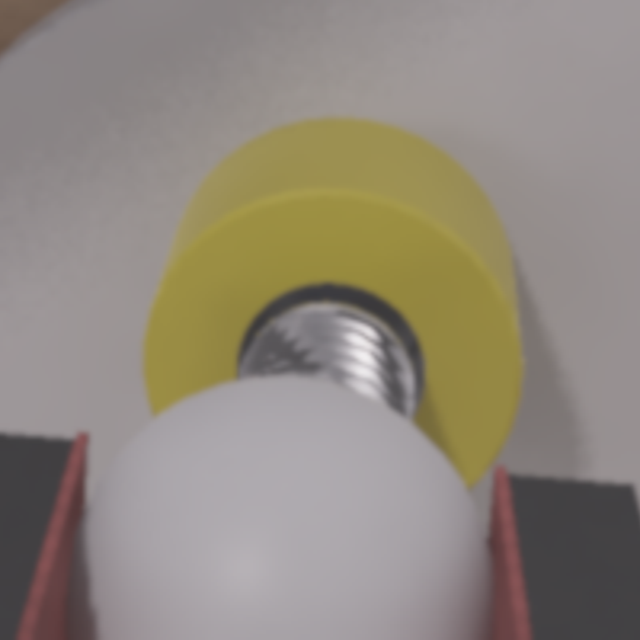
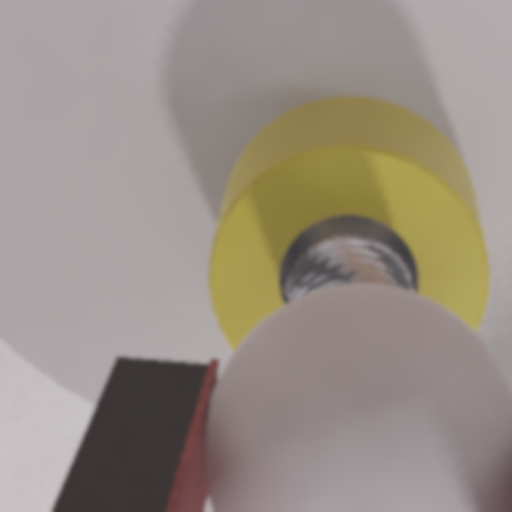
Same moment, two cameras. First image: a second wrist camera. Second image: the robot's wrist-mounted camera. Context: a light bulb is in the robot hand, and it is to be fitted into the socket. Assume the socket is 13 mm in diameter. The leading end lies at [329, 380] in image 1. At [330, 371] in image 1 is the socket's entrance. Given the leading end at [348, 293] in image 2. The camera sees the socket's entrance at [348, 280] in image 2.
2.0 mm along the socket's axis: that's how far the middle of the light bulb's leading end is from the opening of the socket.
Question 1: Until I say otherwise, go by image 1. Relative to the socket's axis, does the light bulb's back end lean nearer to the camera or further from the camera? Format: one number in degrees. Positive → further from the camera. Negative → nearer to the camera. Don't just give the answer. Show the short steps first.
If it were straight, the light bulb would be seen about 26° from end-on
It's seen about 27° from end-on
Its back end leans 27 - 26 = 1° further from the camera, so its leading end points nearer to the camera
Answer: 1
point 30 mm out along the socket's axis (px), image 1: [302, 621]
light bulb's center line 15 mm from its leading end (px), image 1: [303, 493]
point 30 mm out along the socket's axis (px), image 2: [344, 456]
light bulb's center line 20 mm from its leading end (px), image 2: [358, 403]
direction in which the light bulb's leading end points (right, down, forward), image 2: [-0.05, -0.20, 0.98]
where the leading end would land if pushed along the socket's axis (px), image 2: [349, 283]
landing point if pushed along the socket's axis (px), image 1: [330, 367]
